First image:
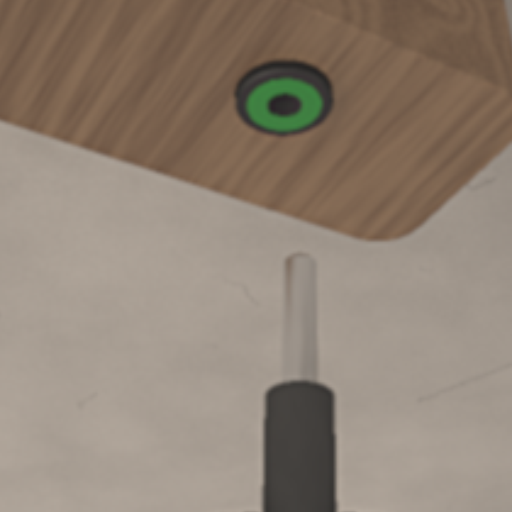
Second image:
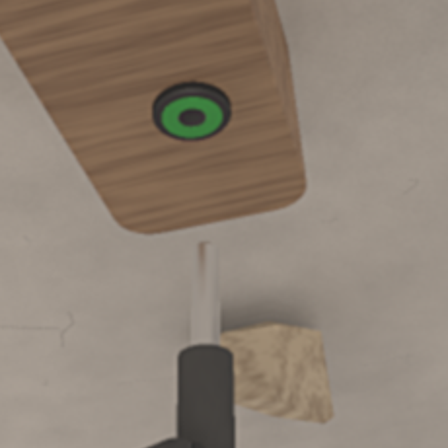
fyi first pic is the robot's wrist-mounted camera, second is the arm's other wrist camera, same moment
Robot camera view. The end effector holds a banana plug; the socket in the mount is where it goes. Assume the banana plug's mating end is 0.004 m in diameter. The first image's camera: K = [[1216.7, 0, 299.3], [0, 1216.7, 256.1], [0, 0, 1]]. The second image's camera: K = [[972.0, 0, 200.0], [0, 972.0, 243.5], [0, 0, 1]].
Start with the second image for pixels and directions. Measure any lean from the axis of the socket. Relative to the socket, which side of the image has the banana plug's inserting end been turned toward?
Right
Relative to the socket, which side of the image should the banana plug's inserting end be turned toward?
Left
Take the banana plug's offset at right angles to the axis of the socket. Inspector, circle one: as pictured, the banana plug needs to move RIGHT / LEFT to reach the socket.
Left
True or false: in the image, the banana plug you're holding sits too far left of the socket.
False
